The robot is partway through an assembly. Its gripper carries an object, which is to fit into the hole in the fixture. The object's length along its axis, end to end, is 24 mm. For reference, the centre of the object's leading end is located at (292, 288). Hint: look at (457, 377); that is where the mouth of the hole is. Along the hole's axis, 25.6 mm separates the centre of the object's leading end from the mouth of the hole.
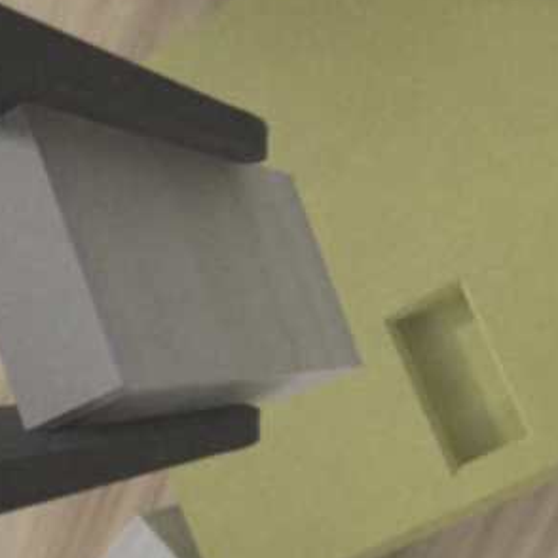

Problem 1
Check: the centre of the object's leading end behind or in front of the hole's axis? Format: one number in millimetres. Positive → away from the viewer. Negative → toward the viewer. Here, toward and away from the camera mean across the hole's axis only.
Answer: +3.7
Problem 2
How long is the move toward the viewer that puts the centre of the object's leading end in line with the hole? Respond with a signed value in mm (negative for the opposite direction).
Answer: +3.7
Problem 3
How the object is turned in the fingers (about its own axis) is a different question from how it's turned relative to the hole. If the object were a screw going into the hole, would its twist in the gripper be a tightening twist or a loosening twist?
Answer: It would be a loosening twist of 25 degrees.
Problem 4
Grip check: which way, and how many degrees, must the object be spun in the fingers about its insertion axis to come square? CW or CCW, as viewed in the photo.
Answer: CW 25°
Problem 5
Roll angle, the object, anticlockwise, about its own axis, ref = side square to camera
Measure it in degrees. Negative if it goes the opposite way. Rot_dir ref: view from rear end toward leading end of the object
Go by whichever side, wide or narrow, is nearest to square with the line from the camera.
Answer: +26
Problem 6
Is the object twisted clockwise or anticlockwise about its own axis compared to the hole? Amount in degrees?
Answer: clockwise, 3°
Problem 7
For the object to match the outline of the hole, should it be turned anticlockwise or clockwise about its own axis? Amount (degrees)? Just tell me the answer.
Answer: anticlockwise, 3°
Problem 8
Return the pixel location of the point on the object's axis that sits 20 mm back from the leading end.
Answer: (90, 273)
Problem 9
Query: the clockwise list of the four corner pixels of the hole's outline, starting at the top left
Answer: (390, 321), (458, 285), (526, 436), (455, 468)
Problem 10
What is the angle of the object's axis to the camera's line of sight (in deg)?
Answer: 36°
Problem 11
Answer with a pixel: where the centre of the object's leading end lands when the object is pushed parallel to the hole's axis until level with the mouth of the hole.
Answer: (425, 297)
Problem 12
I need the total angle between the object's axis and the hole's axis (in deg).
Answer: 0°
